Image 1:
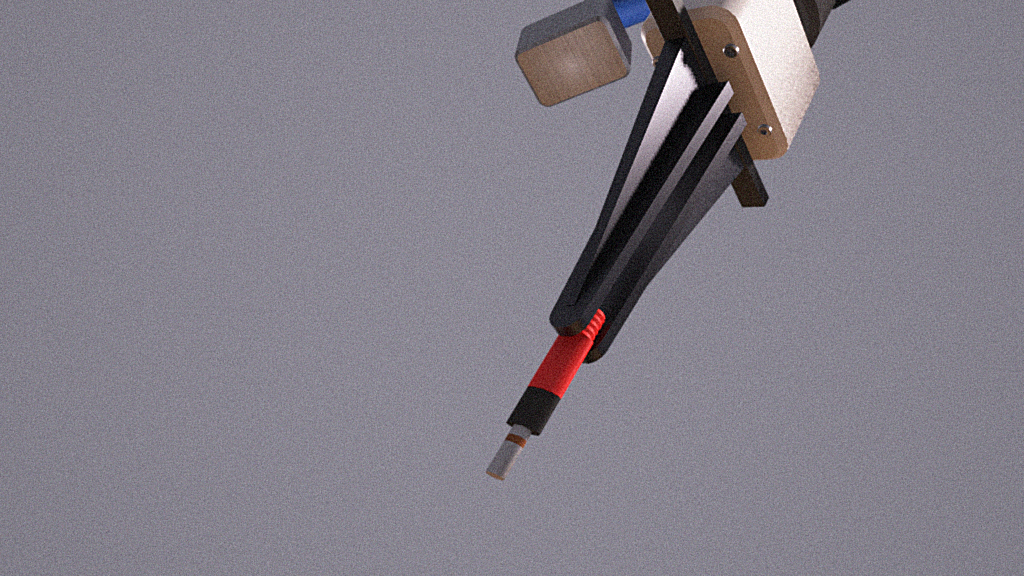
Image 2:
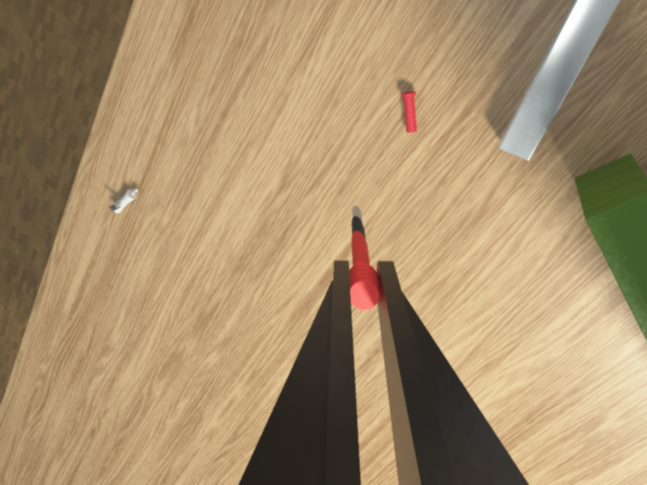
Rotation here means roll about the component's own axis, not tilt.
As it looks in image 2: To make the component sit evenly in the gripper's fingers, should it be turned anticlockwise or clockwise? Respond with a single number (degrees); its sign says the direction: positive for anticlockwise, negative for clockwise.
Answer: -15

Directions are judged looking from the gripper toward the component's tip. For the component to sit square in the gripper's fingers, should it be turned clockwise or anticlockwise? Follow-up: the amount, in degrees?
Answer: Clockwise, 15°
